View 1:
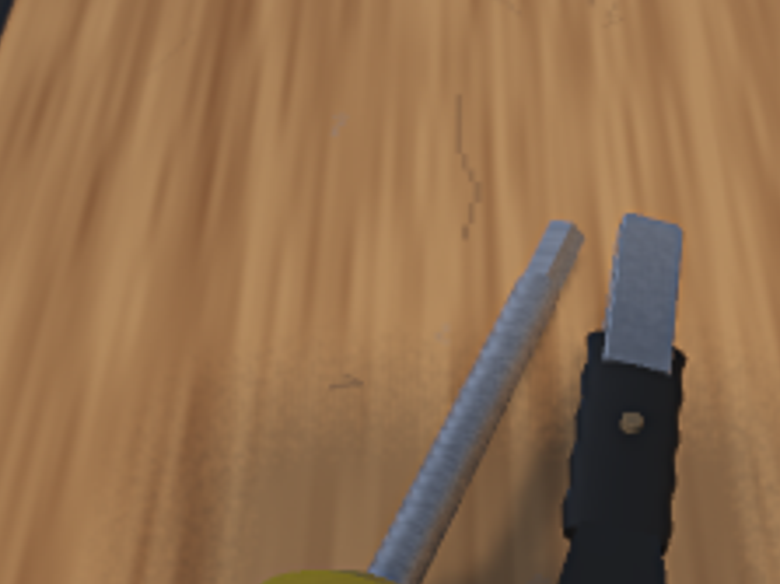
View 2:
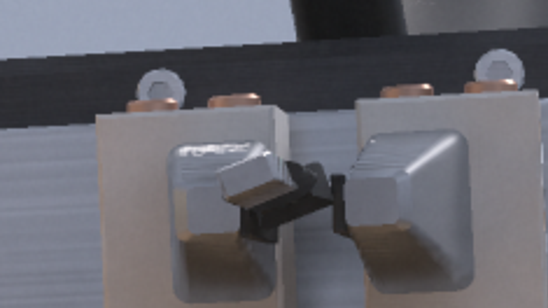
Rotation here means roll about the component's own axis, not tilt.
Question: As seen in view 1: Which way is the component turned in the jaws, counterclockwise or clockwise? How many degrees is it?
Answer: 19° clockwise
